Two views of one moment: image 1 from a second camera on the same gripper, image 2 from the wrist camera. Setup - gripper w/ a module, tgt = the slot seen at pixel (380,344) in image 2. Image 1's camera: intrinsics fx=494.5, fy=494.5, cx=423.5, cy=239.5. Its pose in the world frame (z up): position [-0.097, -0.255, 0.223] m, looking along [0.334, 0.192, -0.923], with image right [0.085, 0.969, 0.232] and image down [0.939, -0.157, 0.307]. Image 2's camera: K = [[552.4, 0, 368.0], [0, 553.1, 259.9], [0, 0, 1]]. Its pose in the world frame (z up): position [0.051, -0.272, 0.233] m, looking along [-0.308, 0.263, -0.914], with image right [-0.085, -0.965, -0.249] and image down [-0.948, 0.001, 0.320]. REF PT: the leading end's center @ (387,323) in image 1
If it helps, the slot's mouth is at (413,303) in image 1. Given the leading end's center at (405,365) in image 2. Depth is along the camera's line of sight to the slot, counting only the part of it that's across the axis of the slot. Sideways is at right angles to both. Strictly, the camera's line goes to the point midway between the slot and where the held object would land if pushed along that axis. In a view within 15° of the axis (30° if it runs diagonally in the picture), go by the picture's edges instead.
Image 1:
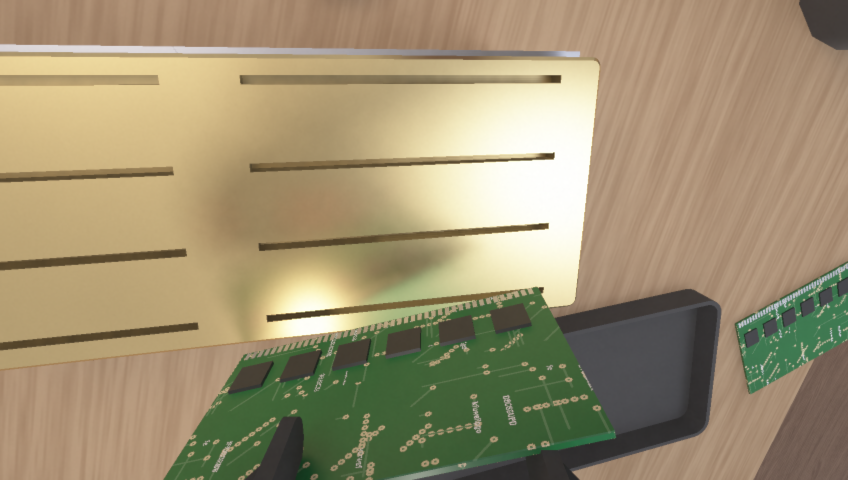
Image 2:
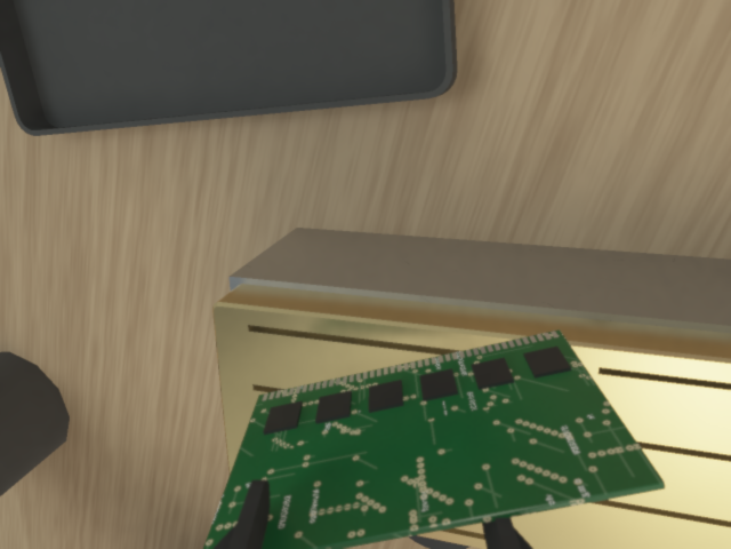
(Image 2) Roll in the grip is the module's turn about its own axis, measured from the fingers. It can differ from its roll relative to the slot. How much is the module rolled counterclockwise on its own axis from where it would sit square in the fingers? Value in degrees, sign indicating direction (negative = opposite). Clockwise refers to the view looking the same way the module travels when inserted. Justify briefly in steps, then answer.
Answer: Across its leading end, its midline runs from (266,395) to (552,333)
Square in the fingers, that would run from (260,363) to (552,366)
So it's rolled about 14° counterclockwise
Answer: 14
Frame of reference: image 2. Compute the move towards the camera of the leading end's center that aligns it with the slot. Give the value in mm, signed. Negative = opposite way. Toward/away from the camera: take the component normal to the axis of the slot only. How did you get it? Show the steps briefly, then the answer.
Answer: Image 2: leading end at (405,365), slot at (380,344)
Image 1: leading end at (387,323), slot at (413,303)
Let g be the gap along the axis, d the offset away from image 2's camera, and s the offset to the right in image 2
s ≈ 9.5 mm
In image 2 it looks 2.0 mm out along the axis: 0.51 g + 0.86 d - 0.05 s = 2.0
In image 1 it looks 1.7 mm out along the axis: 0.47 g - 0.64 d - 0.61 s = 1.7
Solving: g = 11.0 mm, d = -3.6 mm
Answer: -3.6
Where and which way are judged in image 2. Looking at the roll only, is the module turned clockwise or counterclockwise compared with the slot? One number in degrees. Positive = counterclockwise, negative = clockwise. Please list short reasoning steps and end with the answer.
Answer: Across its leading end, its midline runs from (266,395) to (552,333)
Matched to the slot, that would run from (260,363) to (552,366)
So it's rolled about 14° counterclockwise
Answer: 14
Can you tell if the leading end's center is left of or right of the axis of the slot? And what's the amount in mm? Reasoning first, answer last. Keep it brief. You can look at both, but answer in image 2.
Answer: Leading end at (405,365), slot at (380,344)
Gap along the axis ≈ 10.8 mm
Pushed straight in, it lands at (412,347)
Its miss has a component of 31.0 px right
Scale that way ≈ 3.27 px/mm
Offset = 31.0 / 3.27 = 9.5 mm
Answer: Right, 9.5 mm
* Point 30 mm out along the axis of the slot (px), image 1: (438,352)
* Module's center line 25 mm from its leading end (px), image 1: (380,372)
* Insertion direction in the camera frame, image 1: [-0.23, -0.31, 0.92]
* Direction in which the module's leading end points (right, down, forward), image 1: [0.00, -0.32, 0.95]
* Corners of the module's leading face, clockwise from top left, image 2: (266,393), (551,330), (552,335), (267,397)
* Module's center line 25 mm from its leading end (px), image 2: (410,417)
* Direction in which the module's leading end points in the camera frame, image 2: [0.02, -0.33, 0.94]
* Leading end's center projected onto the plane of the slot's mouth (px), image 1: (382,307)
